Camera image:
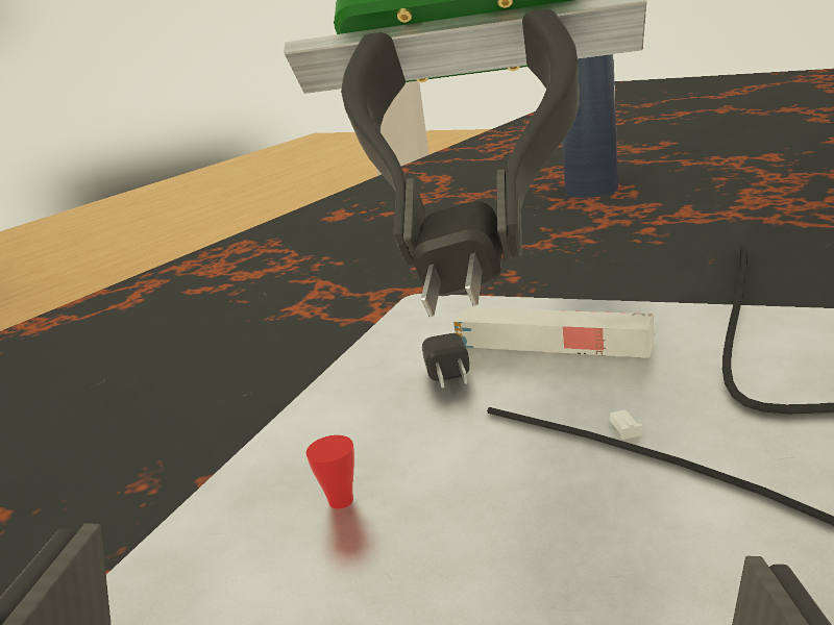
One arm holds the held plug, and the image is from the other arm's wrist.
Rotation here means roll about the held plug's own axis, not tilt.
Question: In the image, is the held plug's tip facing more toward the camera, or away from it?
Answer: Toward

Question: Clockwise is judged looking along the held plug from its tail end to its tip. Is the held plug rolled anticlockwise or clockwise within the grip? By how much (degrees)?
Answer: Clockwise, 12 degrees

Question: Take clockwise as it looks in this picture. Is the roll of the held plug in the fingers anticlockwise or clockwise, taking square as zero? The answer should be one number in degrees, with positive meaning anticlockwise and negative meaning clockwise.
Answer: +12
